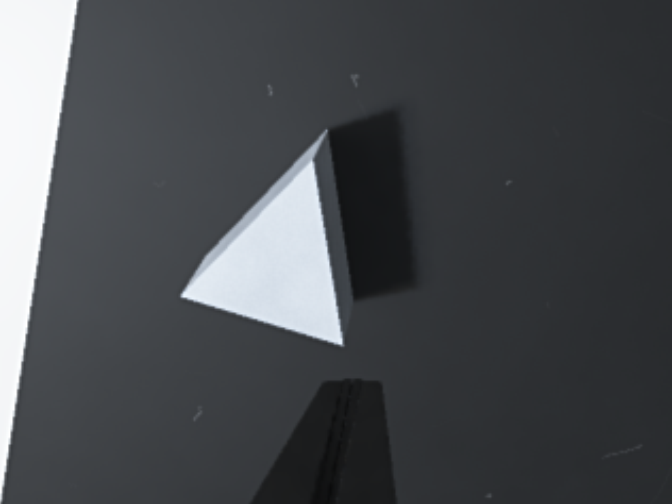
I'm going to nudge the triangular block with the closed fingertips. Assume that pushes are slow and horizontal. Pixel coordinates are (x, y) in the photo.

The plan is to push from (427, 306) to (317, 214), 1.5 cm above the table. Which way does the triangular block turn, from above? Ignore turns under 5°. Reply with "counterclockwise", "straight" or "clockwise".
counterclockwise
